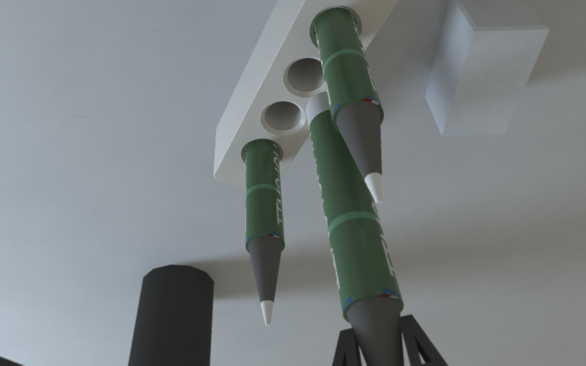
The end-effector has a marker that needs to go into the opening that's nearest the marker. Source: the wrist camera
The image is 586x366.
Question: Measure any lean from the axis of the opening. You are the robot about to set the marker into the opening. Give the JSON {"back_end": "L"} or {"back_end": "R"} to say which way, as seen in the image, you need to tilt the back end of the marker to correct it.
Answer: {"back_end": "L"}
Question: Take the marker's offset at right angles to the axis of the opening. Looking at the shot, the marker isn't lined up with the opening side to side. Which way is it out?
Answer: Right
